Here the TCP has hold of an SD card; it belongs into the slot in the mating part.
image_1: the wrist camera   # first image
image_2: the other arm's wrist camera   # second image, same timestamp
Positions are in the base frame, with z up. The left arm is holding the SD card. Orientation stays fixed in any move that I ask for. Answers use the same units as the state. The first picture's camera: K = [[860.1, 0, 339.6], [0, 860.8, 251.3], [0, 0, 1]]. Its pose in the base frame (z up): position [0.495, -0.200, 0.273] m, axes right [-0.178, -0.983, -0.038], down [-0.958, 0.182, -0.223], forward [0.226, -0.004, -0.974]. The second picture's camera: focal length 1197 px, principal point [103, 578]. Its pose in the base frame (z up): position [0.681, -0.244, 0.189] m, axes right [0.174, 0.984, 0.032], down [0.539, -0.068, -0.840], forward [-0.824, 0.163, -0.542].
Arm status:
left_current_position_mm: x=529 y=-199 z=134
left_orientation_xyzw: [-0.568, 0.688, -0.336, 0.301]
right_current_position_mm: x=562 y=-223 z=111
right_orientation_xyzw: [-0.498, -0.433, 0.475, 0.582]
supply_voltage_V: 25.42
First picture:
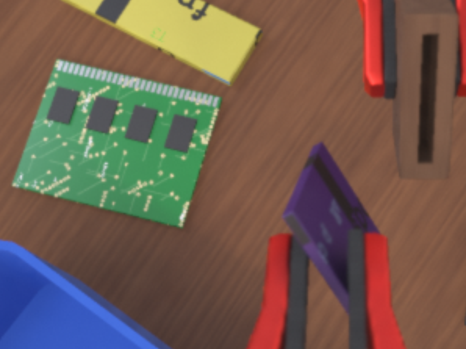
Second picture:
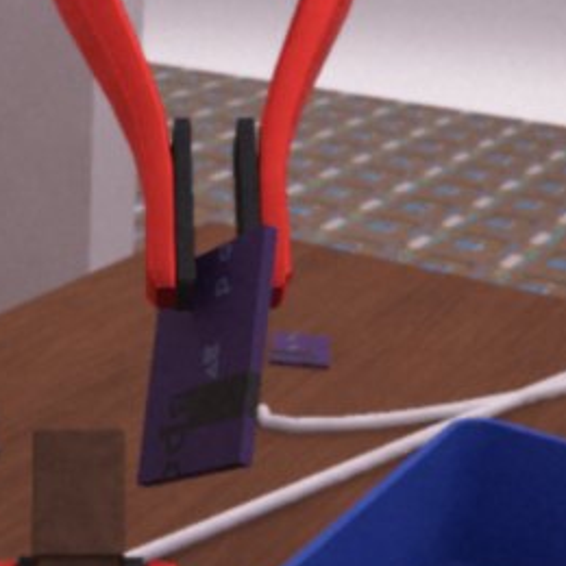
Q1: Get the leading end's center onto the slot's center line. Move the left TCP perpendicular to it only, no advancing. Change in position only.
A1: x=11 y=-17 z=11
